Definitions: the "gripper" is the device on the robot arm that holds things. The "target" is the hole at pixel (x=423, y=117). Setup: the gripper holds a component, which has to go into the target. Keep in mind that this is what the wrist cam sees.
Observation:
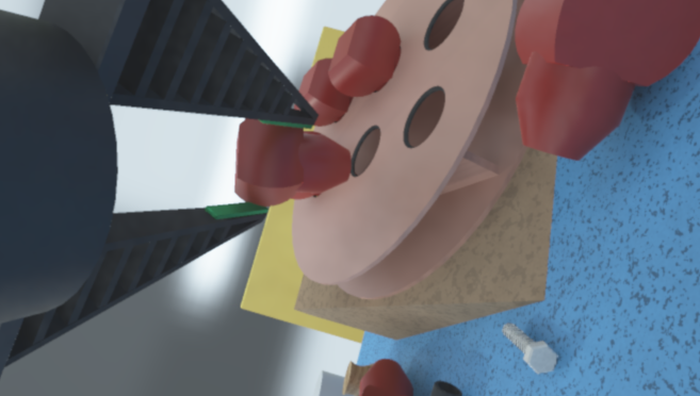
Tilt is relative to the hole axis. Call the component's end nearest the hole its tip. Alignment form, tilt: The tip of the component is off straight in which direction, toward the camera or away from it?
The tip is off straight by 3.1° toward the camera.
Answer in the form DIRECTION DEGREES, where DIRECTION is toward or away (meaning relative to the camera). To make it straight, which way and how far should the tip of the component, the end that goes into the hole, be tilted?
away 3.1
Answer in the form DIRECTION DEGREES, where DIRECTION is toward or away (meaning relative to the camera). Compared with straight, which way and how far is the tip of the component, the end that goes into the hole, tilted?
toward 3.1
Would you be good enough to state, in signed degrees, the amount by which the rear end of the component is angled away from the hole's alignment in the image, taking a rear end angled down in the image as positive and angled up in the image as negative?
+20.3°
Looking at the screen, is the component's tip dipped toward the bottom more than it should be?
No
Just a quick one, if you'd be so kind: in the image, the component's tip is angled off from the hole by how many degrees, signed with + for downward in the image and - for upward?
-20.3°
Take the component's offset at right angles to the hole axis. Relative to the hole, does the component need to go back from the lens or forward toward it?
Forward toward the lens, 11 mm.
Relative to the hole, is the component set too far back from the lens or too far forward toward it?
Too far back from the lens, 11 mm.
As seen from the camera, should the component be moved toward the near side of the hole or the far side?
near
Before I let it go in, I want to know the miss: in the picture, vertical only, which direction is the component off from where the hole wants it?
Down
